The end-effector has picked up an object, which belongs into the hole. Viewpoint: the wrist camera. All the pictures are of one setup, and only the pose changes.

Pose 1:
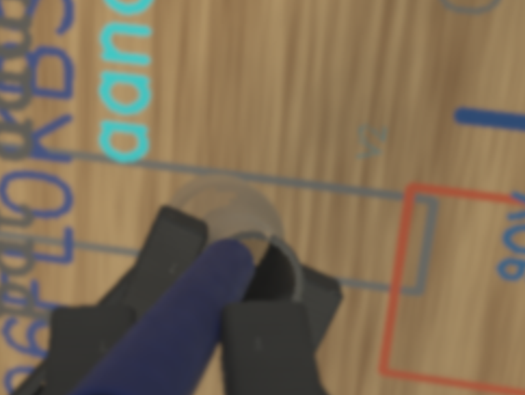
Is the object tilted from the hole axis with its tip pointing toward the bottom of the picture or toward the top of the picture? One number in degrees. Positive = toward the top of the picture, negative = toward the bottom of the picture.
0
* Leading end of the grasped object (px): (227, 265)

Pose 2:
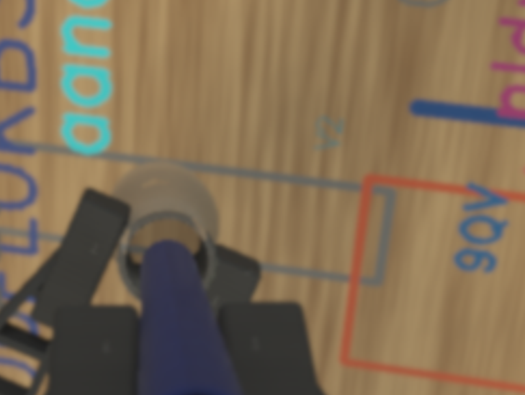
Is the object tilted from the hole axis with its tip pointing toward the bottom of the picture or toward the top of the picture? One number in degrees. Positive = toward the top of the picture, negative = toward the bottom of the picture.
0
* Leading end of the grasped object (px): (167, 266)

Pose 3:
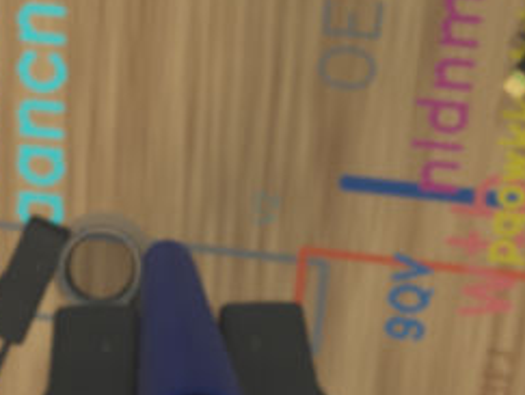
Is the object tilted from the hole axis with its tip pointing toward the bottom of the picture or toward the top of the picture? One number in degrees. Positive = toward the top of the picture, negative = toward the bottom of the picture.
6
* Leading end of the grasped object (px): (167, 266)

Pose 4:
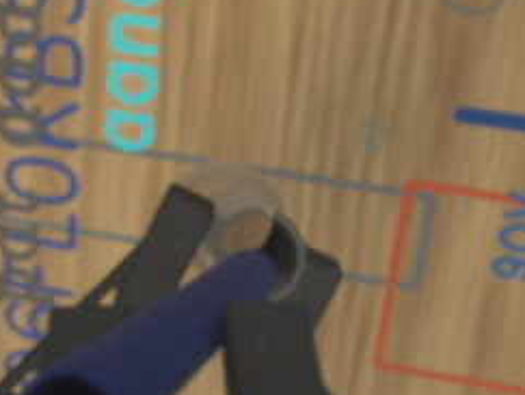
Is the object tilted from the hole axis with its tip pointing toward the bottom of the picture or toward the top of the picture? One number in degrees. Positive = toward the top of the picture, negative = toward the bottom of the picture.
-1
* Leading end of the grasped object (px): (250, 276)

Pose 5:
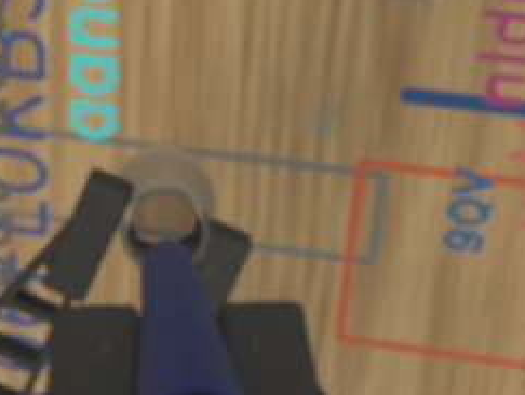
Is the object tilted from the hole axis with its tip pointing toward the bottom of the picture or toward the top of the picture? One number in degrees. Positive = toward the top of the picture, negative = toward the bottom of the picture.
-1
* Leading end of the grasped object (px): (167, 266)
